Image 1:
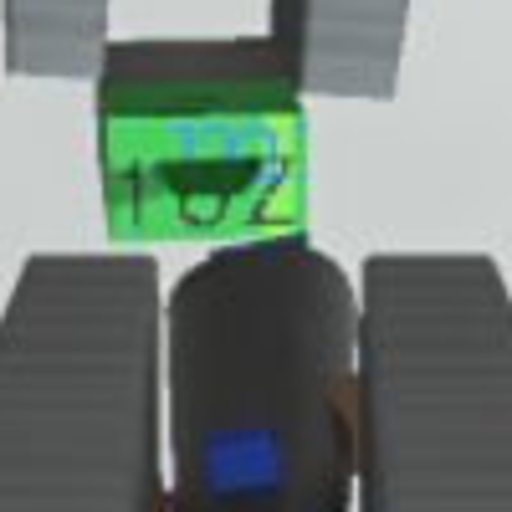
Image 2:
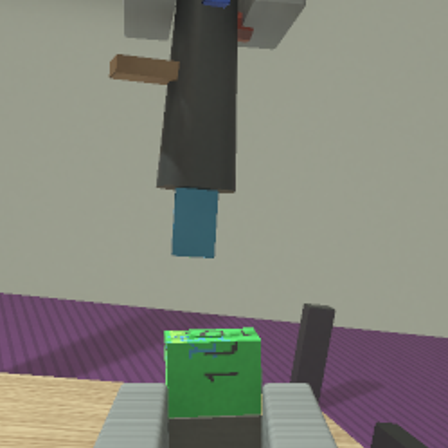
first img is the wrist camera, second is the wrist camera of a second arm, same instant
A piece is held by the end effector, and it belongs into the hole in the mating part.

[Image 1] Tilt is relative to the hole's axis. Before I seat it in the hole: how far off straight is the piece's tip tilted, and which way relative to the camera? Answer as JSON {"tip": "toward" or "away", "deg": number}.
{"tip": "toward", "deg": 5.8}

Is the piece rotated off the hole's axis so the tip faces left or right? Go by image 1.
Right

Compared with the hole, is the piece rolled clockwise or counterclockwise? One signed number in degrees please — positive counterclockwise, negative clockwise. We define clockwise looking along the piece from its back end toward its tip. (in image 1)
11.9

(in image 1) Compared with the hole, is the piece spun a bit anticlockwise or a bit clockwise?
anticlockwise

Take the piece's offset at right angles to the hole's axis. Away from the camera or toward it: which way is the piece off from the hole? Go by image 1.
away
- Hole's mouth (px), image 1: (207, 178)
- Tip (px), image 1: (261, 251)
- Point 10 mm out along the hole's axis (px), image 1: (220, 222)
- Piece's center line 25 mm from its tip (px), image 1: (261, 464)
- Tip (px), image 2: (191, 257)
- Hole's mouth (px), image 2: (211, 335)
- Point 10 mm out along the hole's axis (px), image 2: (210, 257)
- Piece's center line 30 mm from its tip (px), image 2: (206, 18)
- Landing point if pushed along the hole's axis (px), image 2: (193, 333)
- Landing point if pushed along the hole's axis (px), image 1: (245, 206)
